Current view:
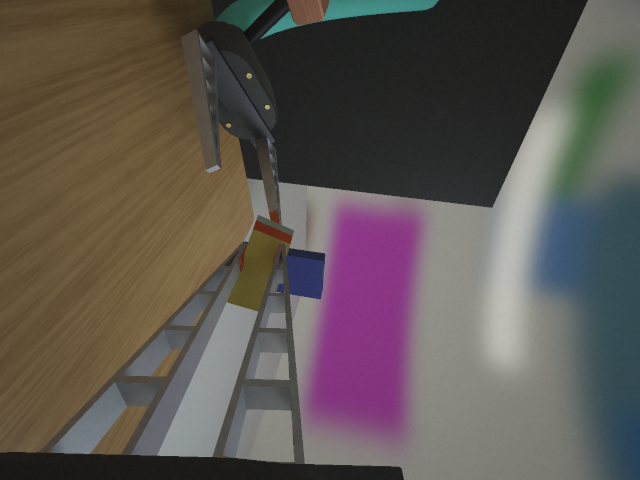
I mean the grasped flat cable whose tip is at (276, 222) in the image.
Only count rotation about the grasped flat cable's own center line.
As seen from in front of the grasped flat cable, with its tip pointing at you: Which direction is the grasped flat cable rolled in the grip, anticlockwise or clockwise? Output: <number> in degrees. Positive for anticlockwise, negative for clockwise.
+29.0
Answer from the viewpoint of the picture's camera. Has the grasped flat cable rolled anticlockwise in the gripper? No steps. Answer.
no
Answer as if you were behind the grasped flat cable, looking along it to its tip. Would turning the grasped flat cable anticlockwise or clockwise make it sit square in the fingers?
anticlockwise
